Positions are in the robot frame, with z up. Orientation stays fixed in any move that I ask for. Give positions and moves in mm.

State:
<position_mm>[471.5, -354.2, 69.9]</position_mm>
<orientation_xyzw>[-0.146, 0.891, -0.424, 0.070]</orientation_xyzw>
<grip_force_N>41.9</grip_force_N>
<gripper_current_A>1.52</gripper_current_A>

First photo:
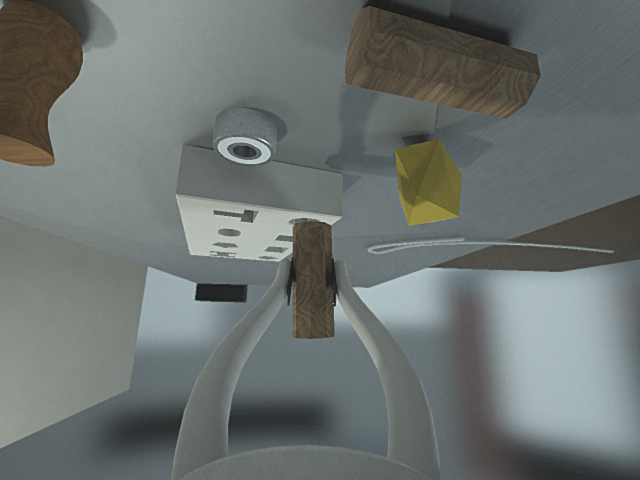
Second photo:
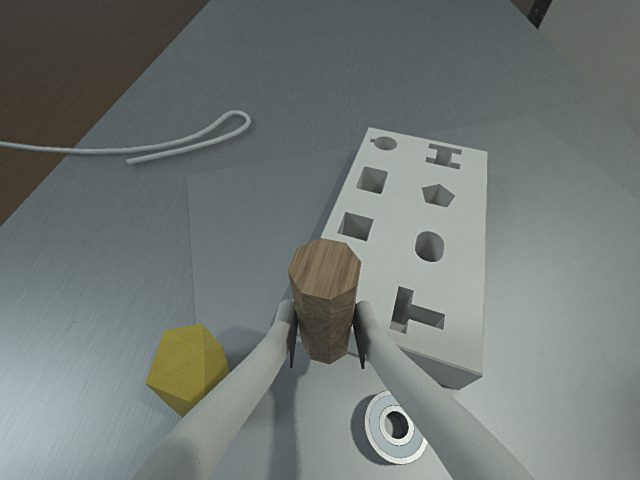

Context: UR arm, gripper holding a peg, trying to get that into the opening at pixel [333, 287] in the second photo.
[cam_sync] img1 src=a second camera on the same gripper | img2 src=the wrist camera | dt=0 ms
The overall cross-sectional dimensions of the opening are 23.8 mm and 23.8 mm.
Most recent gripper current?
1.52 A
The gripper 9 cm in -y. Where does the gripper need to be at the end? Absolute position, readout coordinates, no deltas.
[471.5, -444.2, 69.9]
